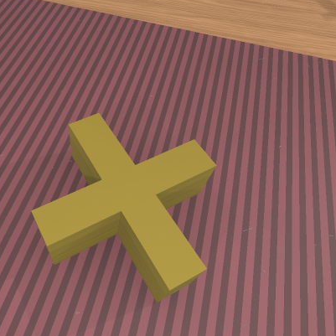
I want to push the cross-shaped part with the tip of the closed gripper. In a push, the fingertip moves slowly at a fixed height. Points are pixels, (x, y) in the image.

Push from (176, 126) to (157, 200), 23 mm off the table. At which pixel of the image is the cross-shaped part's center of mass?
(125, 200)

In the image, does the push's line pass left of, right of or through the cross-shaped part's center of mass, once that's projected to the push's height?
Right of it

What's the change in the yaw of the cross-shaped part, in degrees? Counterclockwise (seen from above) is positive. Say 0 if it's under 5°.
-30
